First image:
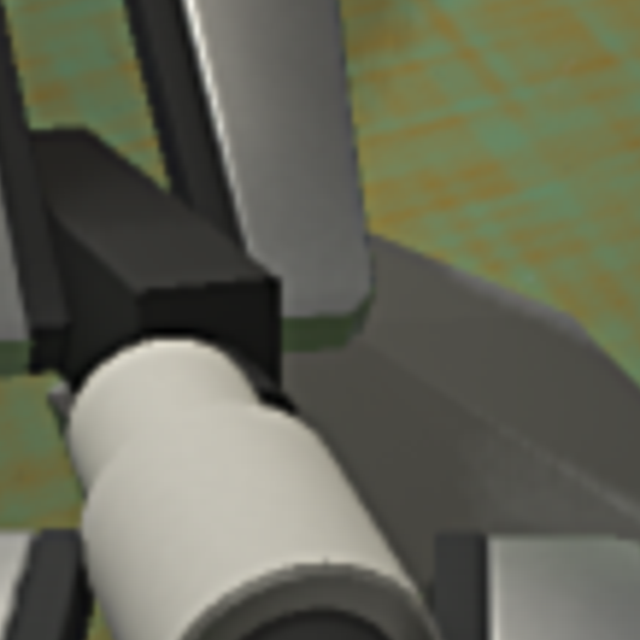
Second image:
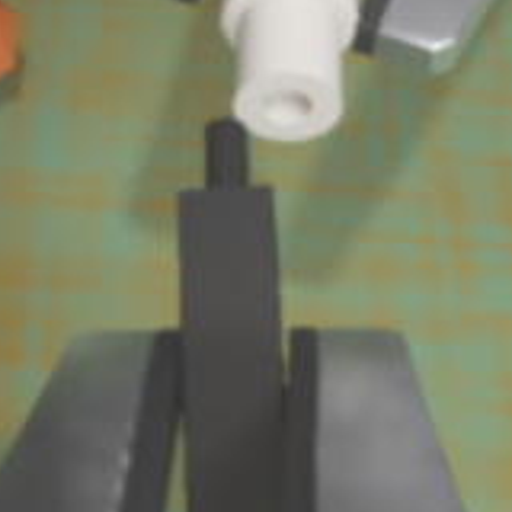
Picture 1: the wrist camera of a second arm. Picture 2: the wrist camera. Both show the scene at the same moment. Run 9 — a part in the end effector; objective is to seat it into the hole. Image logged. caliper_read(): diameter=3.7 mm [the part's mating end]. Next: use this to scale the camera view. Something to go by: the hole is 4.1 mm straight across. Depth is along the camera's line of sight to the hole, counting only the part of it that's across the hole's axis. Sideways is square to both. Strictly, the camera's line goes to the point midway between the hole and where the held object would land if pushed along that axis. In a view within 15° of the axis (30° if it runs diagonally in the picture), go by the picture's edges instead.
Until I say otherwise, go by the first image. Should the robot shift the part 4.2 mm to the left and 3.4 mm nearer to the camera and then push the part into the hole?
Not yet. Tilt the part's tail end 7 degrees to the right and 6 degrees nearer to the camera, pivoting on its tip. Then make that move, and guide it straight in.
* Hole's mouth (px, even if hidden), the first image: [162, 427]
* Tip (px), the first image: [262, 425]
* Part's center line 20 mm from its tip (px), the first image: [145, 313]
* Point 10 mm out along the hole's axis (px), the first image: [116, 338]
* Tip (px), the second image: [225, 127]
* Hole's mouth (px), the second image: [287, 107]
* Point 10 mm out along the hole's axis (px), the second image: [286, 203]
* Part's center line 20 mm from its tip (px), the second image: [233, 346]
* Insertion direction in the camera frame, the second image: [-0.01, -0.85, 0.52]
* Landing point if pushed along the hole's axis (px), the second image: [226, 116]
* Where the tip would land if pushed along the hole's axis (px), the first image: [269, 437]

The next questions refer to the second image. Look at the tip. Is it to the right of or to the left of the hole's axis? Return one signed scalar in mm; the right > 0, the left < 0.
-5.2

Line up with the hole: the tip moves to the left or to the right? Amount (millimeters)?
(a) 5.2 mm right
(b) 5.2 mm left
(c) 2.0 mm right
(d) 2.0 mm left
a
